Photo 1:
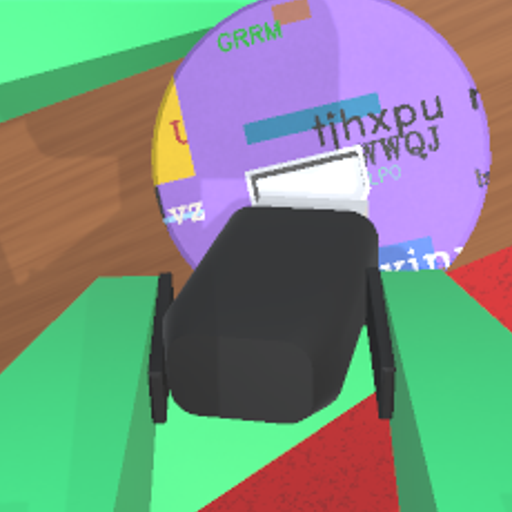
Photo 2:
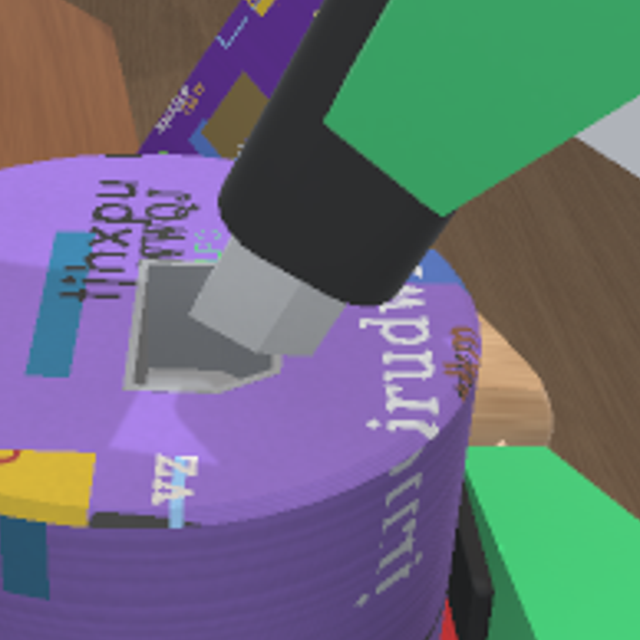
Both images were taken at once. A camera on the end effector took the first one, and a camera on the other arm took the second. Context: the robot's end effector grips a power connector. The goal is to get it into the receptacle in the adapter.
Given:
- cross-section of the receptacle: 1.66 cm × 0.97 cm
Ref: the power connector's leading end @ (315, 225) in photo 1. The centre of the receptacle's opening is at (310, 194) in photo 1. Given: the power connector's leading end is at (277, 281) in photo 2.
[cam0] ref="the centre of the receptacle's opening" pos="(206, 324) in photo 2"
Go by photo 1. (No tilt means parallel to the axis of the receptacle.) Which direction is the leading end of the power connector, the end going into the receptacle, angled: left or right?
right
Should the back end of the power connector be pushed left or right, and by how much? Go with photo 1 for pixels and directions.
Right, 8°
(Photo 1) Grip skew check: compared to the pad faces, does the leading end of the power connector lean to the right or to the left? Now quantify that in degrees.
right, 13°
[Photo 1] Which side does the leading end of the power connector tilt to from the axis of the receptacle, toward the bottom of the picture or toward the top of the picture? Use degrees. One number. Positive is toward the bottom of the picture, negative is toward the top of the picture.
-24
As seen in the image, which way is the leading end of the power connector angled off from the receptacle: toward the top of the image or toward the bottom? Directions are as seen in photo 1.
top
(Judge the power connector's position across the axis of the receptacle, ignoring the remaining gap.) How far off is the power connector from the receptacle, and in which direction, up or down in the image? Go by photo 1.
4.9 mm down
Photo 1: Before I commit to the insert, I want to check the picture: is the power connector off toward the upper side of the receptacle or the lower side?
It's off toward the lower side in the picture.
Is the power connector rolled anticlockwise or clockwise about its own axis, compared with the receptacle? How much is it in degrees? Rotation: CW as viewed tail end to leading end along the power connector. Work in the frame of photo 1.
clockwise, 15°
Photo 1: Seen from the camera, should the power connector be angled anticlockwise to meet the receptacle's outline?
Yes
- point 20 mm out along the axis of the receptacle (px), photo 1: (302, 184)
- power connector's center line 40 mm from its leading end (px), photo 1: (252, 352)
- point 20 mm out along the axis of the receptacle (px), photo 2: (212, 72)
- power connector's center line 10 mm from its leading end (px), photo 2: (336, 186)
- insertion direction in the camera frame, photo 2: [0.00, 0.79, 0.61]
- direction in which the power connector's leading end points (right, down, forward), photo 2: [-0.34, 0.56, 0.75]
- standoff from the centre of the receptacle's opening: 0.0040 m
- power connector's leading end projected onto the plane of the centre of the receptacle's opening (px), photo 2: (274, 327)
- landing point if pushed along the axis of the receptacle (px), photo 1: (316, 226)
